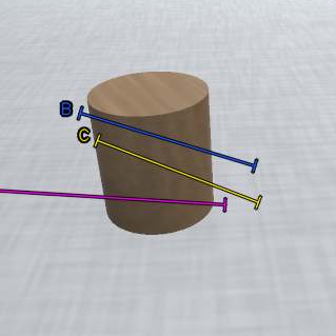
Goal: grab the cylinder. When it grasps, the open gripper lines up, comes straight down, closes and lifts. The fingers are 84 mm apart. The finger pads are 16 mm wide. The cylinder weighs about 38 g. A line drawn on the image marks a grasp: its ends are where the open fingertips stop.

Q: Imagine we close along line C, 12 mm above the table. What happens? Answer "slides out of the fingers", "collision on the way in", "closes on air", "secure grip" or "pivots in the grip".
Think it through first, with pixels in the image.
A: Open fingertips: (97, 140) and (258, 202)
Way in: clear.
The fingers overlap it by 34 mm from their tips.
Width at the pads: 41 mm
Once gripped, the pads press on it head-on.
Weight: about 38 g
Center of mass: (154, 150), 6 mm horizontally from the middle of where it's gripped
The pads can hold that.
Answer: secure grip
